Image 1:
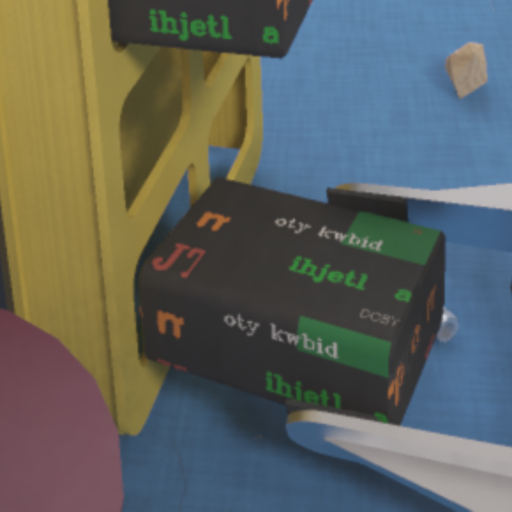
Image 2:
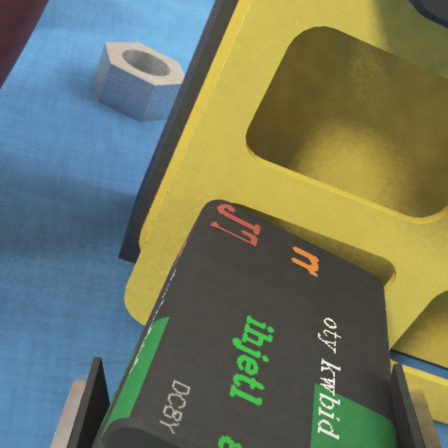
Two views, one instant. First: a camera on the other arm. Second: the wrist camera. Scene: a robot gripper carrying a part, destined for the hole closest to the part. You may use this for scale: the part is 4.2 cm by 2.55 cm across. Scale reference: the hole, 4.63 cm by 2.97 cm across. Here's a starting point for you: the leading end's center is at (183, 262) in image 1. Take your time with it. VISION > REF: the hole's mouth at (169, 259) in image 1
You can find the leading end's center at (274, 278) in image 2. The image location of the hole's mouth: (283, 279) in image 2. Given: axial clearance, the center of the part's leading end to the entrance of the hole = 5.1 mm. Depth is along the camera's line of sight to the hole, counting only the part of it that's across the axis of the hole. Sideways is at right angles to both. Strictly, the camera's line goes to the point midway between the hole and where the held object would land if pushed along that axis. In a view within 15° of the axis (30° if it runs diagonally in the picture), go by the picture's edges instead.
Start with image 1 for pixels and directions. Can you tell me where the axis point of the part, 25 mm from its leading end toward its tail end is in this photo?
(281, 291)
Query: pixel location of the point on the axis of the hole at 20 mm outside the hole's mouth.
(249, 272)
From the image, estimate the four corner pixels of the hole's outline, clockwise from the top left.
(195, 153), (200, 250), (140, 379), (131, 271)
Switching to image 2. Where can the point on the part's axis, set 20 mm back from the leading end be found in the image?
(262, 342)
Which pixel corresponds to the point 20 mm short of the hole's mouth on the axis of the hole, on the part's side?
(288, 345)
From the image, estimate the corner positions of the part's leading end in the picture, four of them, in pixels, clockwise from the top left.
(213, 195), (386, 282), (328, 353), (170, 275)
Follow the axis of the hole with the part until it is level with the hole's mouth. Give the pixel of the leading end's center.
(273, 263)
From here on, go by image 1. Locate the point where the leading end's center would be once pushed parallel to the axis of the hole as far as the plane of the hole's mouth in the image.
(163, 259)
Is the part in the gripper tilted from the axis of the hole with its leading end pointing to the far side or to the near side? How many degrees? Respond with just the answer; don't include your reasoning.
far side, 7 degrees
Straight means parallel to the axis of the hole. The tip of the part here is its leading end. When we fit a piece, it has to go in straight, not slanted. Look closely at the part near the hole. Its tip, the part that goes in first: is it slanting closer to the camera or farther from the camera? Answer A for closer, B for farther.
B
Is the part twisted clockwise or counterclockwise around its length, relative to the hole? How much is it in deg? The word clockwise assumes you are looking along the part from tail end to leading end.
clockwise, 2 degrees
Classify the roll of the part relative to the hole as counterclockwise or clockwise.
clockwise
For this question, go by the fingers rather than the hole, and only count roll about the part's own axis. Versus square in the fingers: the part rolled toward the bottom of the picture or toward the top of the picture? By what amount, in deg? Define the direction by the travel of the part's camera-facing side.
up, 26 degrees
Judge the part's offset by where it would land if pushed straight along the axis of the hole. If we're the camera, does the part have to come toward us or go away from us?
away from us
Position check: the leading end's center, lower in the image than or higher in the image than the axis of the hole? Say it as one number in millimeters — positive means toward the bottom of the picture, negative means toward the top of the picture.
0.2
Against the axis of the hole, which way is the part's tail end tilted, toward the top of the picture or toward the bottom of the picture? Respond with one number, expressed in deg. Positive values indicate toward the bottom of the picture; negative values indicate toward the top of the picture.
6
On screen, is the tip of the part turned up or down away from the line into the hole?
up
